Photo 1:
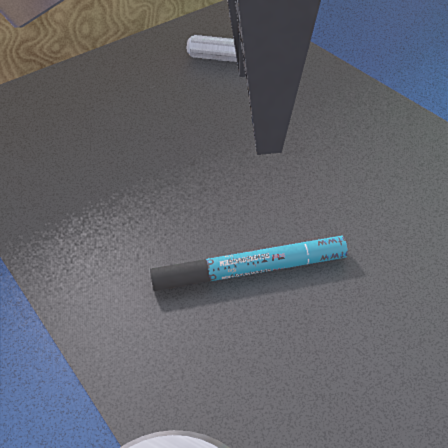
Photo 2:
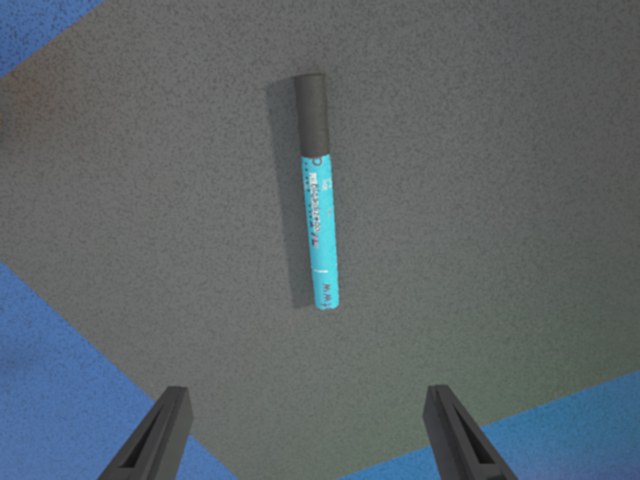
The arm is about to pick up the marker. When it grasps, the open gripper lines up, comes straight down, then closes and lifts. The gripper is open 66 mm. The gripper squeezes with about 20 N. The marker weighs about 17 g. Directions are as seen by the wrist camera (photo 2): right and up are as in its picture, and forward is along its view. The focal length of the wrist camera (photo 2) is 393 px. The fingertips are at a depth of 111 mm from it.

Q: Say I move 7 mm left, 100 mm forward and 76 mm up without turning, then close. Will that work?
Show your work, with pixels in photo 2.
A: Open fingertips: [239, 182] and [362, 183]
Their height above the table: 20 mm
Way in: clear.
Between the pads: nothing. They close 3 mm short of it.
Answer: No.

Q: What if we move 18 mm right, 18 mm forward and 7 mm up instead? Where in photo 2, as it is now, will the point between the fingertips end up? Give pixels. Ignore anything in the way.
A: [365, 357]

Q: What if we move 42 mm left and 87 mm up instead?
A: [160, 95]

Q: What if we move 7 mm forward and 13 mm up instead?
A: [309, 350]

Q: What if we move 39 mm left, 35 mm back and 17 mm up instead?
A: [103, 386]

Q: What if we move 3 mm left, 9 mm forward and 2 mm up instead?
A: [300, 384]

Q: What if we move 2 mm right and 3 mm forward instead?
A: [316, 397]
